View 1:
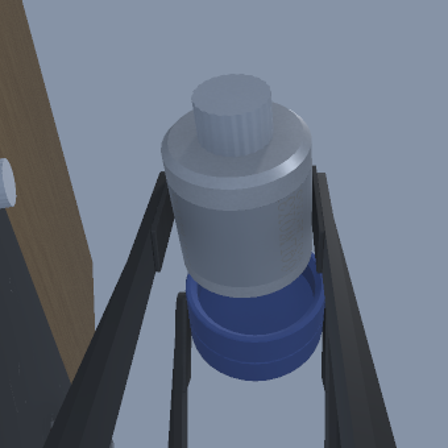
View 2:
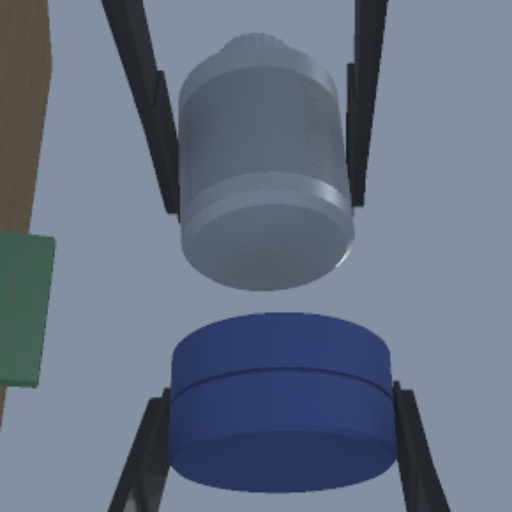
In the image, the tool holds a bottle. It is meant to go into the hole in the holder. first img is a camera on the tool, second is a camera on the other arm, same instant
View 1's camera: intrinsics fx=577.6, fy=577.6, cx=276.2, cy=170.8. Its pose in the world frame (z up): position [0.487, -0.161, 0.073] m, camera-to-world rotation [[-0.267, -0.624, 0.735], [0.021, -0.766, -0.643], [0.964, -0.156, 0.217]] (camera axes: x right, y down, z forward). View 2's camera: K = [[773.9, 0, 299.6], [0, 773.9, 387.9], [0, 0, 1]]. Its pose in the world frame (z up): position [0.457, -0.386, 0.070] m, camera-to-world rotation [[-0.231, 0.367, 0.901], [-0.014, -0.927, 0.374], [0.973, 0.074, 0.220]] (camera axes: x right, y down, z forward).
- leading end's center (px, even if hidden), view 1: (248, 250)
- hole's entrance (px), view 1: (256, 280)
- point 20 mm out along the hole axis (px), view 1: (255, 240)
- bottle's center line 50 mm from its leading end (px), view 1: (233, 112)
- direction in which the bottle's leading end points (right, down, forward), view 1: [0.04, 0.77, 0.63]
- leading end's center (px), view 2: (269, 251)
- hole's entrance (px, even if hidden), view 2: (281, 361)
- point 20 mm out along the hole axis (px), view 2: (280, 282)
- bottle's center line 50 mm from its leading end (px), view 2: (256, 80)
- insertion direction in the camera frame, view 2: [0.02, 0.93, -0.37]
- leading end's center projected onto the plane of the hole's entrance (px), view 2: (270, 347)
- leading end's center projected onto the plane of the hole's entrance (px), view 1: (249, 298)

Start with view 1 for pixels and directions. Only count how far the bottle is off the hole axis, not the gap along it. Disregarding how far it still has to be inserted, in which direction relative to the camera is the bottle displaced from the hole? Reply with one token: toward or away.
toward

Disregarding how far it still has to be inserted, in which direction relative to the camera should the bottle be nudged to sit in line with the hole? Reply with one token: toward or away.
away

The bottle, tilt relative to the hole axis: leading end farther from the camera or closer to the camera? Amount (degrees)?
closer, 1°

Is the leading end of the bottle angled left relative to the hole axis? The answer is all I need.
no

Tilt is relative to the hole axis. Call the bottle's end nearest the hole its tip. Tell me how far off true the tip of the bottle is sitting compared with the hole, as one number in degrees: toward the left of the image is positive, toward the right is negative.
-3°

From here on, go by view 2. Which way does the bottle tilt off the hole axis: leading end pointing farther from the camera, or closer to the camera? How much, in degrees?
closer, 1°
